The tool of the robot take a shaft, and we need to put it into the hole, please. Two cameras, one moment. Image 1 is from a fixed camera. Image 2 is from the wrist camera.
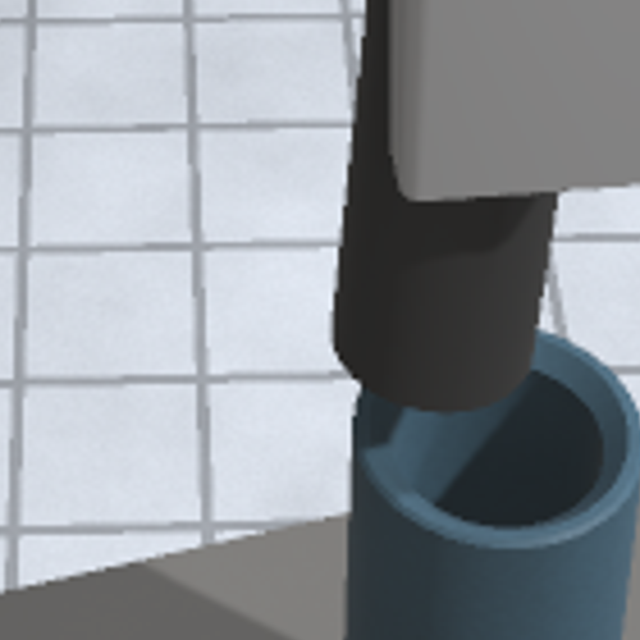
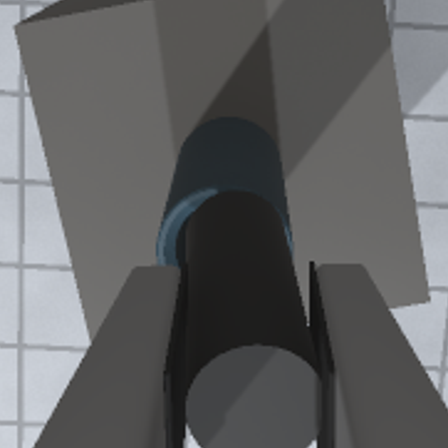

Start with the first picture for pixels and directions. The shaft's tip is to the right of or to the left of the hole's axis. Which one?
left
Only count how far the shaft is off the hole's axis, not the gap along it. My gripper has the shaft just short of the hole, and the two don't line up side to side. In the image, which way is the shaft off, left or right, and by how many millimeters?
Left, 5 mm
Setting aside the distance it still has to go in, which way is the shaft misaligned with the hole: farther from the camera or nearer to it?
Farther
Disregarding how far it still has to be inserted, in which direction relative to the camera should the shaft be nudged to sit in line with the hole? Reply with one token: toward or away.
toward
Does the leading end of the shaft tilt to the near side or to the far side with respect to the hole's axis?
near side
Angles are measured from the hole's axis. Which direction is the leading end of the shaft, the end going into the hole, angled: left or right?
left
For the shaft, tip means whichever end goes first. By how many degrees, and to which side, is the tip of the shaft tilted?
3° to the left
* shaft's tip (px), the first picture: (432, 338)
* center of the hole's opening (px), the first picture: (498, 426)
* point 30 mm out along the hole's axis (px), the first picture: (522, 129)
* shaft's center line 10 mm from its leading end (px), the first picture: (445, 235)
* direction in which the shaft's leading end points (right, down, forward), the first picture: [-0.05, 0.86, 0.50]
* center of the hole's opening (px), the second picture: (224, 252)
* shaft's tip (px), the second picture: (235, 237)
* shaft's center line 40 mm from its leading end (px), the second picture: (251, 369)
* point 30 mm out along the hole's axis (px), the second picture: (220, 327)
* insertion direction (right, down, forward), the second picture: [0.00, -0.25, 0.97]
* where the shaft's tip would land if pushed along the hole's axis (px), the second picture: (236, 221)
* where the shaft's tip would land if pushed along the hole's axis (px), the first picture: (427, 412)
